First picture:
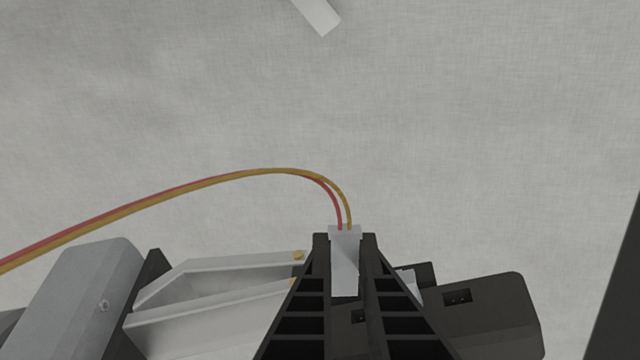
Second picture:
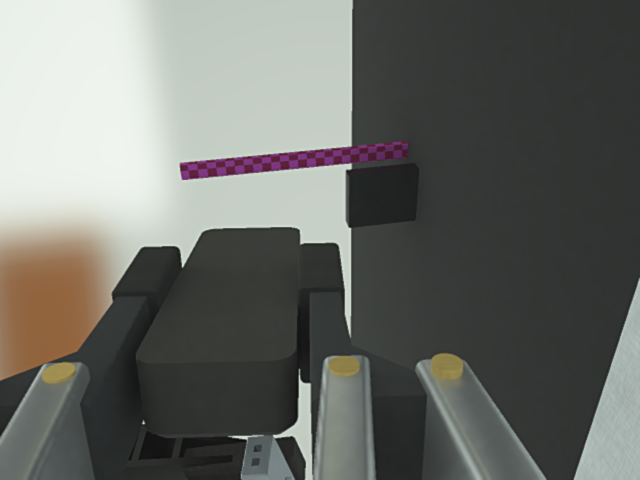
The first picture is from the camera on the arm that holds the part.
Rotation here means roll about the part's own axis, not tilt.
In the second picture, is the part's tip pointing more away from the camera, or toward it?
toward
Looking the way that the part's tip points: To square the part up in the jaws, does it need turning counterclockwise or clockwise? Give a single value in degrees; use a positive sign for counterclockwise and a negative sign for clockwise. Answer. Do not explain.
-2
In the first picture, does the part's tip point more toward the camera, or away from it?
away
